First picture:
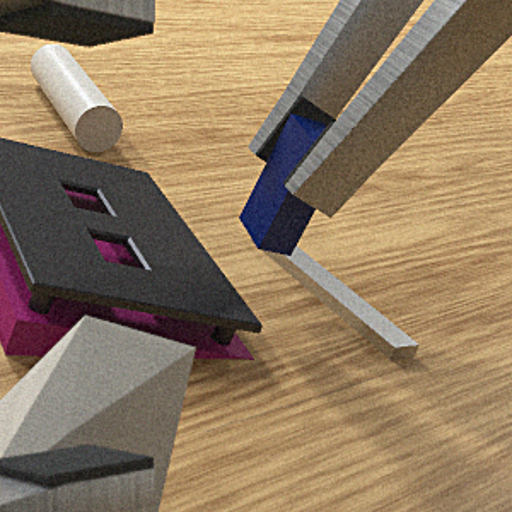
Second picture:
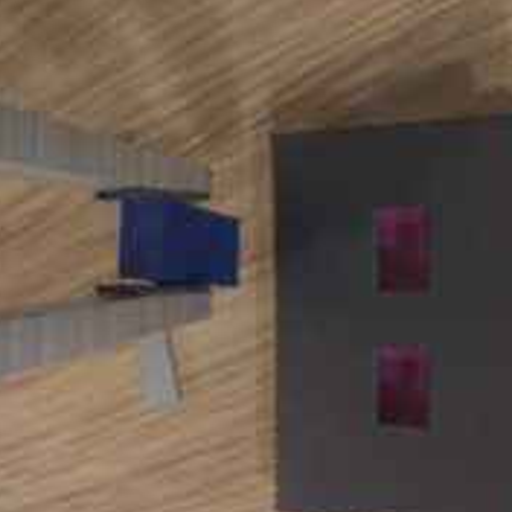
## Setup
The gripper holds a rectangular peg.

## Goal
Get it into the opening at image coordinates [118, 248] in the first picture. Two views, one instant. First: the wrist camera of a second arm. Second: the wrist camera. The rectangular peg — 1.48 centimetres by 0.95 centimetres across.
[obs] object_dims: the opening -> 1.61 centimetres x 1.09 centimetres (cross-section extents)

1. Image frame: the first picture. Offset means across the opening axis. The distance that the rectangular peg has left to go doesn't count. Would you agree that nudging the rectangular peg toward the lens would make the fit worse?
No
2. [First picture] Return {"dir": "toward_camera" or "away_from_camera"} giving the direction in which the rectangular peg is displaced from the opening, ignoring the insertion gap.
{"dir": "away_from_camera"}
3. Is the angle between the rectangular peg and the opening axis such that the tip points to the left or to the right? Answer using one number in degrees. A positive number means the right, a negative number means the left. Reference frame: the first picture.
-2
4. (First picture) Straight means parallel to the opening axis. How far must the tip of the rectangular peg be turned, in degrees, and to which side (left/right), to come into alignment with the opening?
2 degrees, right
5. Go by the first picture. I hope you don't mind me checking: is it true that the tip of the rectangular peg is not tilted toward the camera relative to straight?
Yes
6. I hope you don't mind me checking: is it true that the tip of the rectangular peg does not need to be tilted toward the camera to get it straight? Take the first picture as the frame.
No
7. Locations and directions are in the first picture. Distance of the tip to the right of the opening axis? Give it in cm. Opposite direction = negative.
3.2
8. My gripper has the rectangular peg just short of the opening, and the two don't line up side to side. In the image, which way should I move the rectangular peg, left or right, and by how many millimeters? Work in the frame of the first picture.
Left, 32 mm
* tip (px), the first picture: (264, 236)
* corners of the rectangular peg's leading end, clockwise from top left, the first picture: (238, 217), (270, 225), (290, 256), (258, 249)
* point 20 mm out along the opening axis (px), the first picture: (147, 175)
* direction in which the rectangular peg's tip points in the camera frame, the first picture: [-0.35, 0.81, 0.46]
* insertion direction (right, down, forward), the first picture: [-0.33, 0.86, 0.38]
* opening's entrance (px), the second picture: (400, 248)
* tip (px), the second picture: (219, 253)
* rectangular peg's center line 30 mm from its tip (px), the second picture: (142, 238)
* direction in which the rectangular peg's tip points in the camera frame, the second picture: [0.53, 0.09, 0.84]
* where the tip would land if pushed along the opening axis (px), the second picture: (242, 253)
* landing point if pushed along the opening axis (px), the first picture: (247, 274)
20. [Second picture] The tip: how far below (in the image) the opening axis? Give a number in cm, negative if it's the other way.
0.1
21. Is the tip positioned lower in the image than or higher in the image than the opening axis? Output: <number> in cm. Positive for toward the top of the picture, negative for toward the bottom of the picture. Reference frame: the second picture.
-0.1
